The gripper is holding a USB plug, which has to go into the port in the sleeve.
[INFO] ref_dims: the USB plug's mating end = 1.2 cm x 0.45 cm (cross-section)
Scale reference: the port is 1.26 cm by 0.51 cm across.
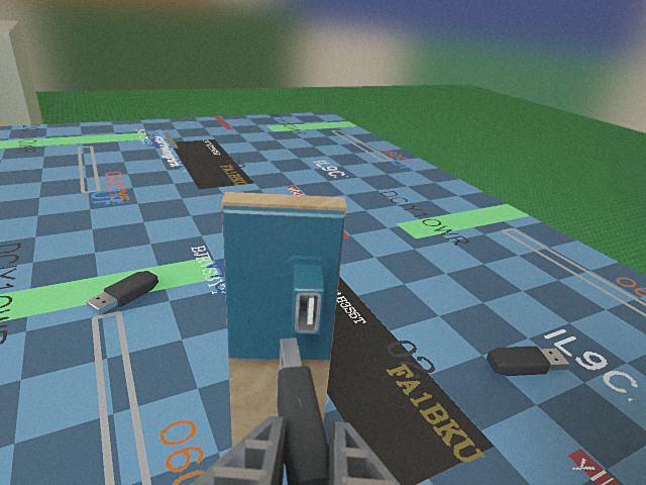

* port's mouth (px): (307,313)
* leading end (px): (287,354)
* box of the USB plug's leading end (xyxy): [279, 337, 296, 370]
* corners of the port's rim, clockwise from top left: (299,294), (317,295), (315,330), (297,330)
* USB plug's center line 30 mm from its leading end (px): (304,447)
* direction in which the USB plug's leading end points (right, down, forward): [-0.19, -0.48, 0.86]
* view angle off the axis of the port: 38 degrees
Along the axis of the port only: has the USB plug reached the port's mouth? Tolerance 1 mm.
no
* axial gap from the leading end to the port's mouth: 6.8 mm
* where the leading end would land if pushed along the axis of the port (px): (288,337)
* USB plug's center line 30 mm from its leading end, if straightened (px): (284,450)
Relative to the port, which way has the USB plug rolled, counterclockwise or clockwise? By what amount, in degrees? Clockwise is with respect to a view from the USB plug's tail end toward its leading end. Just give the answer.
0 degrees
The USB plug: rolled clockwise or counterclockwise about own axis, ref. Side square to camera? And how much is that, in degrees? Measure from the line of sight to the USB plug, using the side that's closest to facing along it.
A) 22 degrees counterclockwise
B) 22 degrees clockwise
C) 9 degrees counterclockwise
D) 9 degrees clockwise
D
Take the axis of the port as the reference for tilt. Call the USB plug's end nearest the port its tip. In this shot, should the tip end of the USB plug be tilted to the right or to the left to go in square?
It should be tilted to the right.
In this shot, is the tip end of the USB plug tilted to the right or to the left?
It's tilted to the left.
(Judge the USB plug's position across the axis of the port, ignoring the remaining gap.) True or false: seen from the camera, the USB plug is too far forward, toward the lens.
False
